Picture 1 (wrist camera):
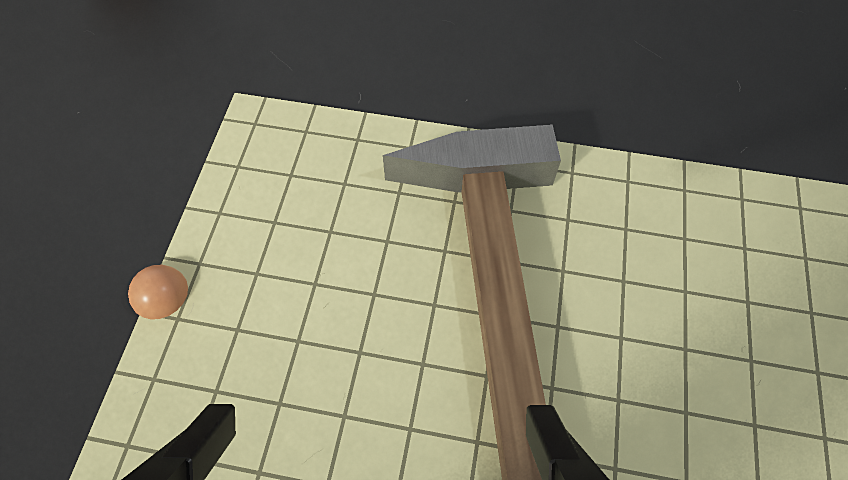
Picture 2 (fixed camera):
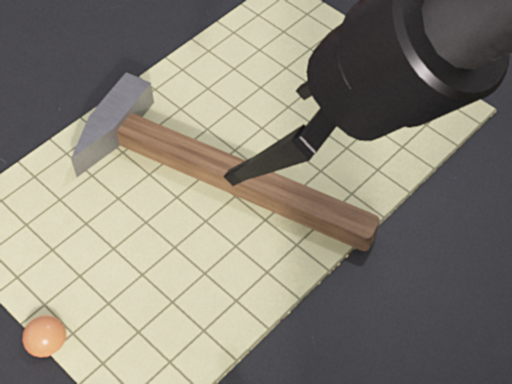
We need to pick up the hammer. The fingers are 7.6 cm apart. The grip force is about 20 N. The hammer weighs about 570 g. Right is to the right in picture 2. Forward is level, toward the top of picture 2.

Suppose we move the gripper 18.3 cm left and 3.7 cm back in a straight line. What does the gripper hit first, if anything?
Nothing
